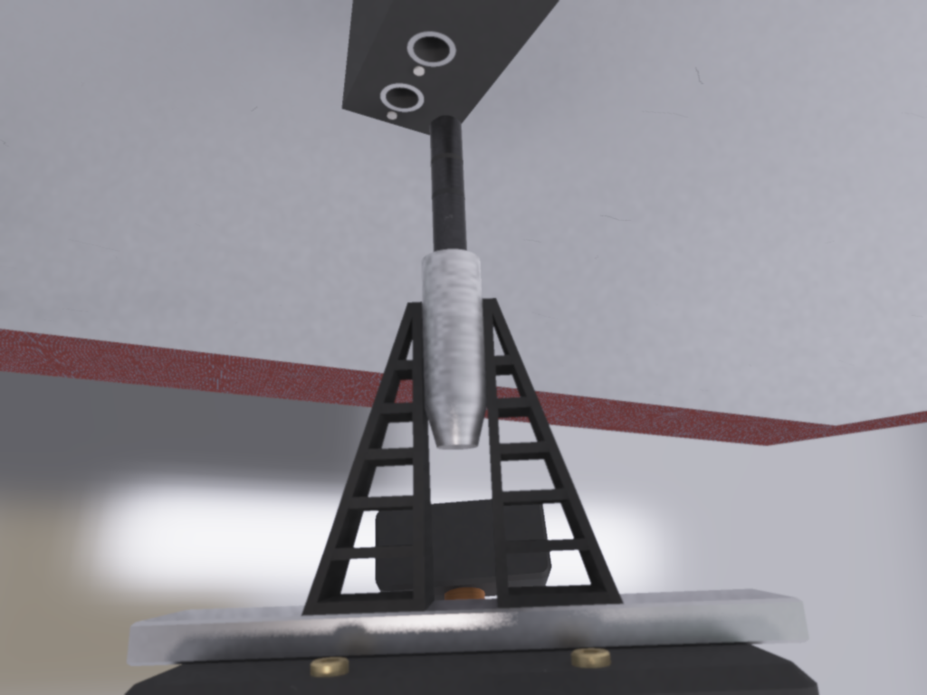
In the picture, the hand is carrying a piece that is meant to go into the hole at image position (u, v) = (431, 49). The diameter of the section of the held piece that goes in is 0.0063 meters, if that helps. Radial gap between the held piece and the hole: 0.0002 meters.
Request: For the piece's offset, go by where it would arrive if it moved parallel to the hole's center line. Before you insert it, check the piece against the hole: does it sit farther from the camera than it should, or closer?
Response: Farther

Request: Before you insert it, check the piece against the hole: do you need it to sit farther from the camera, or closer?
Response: Closer

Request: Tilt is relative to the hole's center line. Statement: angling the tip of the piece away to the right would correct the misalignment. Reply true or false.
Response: true

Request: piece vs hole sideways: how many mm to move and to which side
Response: 3 mm, left
